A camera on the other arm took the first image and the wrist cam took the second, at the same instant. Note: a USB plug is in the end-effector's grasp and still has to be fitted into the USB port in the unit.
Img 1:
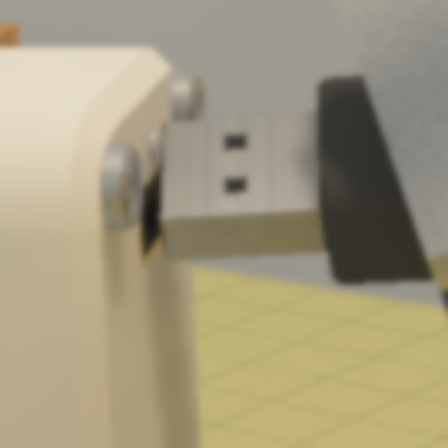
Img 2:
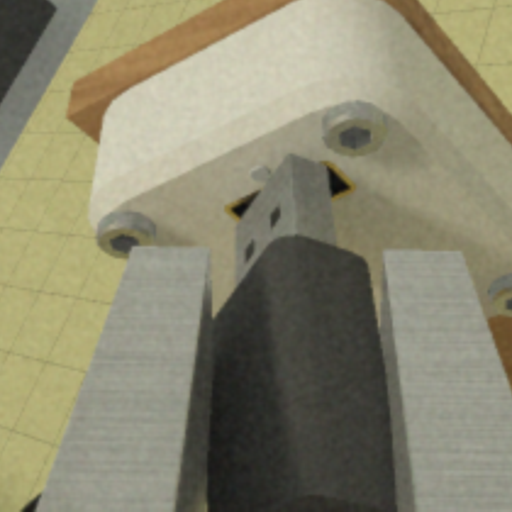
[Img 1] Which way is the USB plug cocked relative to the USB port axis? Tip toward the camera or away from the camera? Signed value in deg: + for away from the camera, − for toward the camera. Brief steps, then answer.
Tip at (164, 190)
10 mm back along its center line: (297, 182)
If it were straight, that would be at (296, 193)
The difference has a component of 1.3 px away from the camera
At about 1.77 px/mm, that's 1.3 / 1.77 = 0.7 mm
Its rear end leans asin(0.7 / 10) = 4° that way, so its tip points toward the camera
=> -4
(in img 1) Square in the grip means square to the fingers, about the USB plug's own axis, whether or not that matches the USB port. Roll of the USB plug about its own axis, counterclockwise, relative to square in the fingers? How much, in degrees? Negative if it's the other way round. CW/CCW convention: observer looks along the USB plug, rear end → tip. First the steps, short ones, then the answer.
Across its tip, its midline runs from (160, 168) to (168, 212)
Square in the fingers, that would run from (160, 179) to (168, 201)
So it's rolled about 28° clockwise
=> -28
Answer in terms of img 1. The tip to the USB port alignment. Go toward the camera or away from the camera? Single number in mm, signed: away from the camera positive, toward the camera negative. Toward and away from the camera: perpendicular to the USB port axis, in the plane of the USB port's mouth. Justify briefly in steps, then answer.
Img 1: tip at (164, 190), USB port at (155, 211)
Img 2: tip at (279, 196), USB port at (289, 198)
Let g be the gap along the axis, d the offset away from img 1's camera, and s the offset downward in img 1
s ≈ -1.6 mm
In img 1 it looks 0.7 mm out along the axis: 0.98 g + 0.18 d = 0.7
In img 2 it looks -1.0 mm across the axis (right is positive): 0.94 d + 0.34 s = -1.0
Solving: g = 0.8 mm, d = -0.5 mm
=> 0.5
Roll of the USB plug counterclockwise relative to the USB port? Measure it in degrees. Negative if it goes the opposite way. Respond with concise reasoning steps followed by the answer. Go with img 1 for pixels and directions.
Across its tip, its midline runs from (160, 168) to (168, 212)
Matched to the USB port, that would run from (161, 162) to (167, 218)
So it's rolled about 27° counterclockwise
=> 27
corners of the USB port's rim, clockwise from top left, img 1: (167, 164), (170, 222), (141, 261), (138, 199)
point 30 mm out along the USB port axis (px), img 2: (298, 509)
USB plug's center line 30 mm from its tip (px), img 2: (300, 493)
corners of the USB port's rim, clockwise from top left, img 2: (227, 208), (326, 163), (352, 188), (255, 231)
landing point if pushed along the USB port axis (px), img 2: (279, 190)
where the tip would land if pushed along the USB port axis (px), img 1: (153, 190)
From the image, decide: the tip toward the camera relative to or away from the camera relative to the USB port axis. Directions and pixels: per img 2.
toward
